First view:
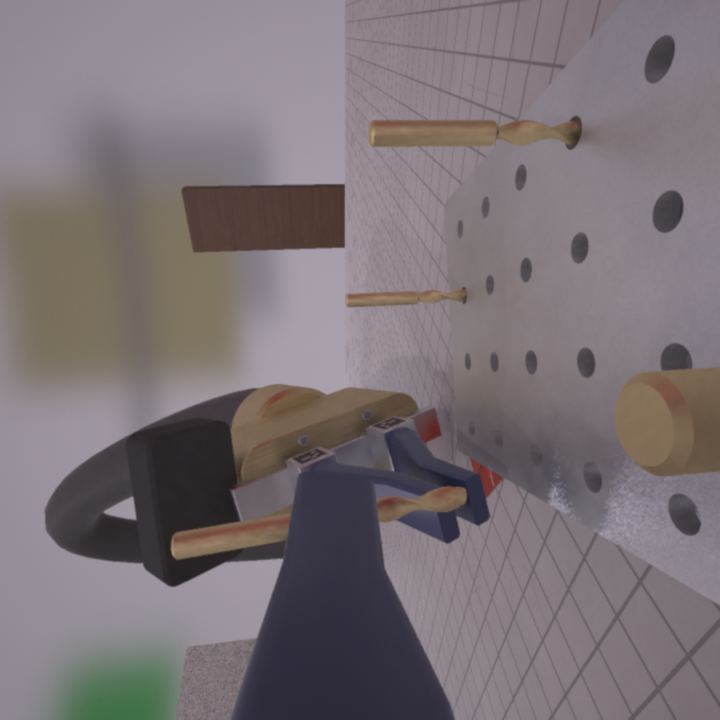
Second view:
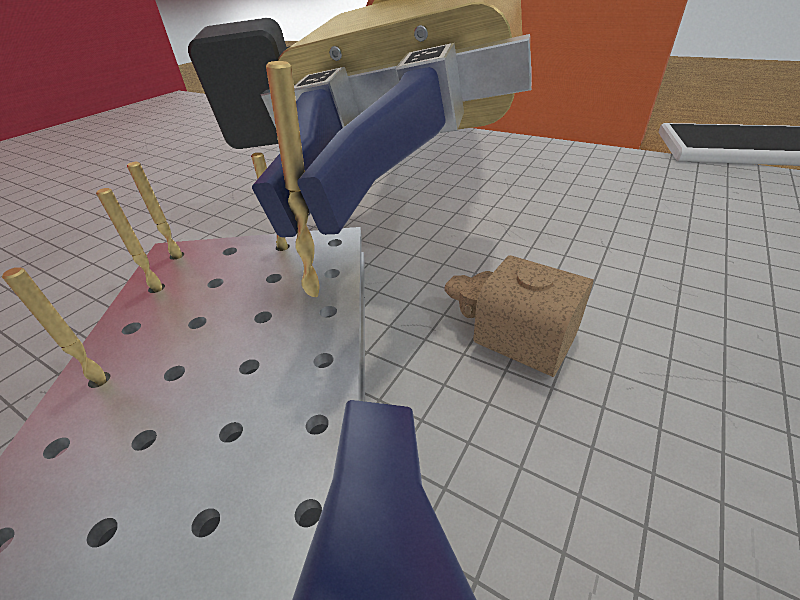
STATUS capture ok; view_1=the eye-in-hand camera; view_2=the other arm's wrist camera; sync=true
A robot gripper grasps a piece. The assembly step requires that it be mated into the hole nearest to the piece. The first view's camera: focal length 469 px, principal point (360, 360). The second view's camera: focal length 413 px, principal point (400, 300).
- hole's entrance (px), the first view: (592, 477)
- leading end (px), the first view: (464, 496)
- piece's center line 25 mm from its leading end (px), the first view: (351, 515)
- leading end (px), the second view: (311, 293)
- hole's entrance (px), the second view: (323, 360)
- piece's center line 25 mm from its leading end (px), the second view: (300, 219)
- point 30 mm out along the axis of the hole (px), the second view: (306, 293)
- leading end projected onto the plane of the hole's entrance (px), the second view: (327, 360)
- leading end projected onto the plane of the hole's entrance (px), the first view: (592, 483)
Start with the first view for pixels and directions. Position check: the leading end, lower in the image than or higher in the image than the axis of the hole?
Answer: lower
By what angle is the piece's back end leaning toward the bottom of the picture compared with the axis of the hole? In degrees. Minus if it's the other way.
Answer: 4.1
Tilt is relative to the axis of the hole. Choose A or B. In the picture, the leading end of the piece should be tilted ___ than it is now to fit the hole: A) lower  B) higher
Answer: A
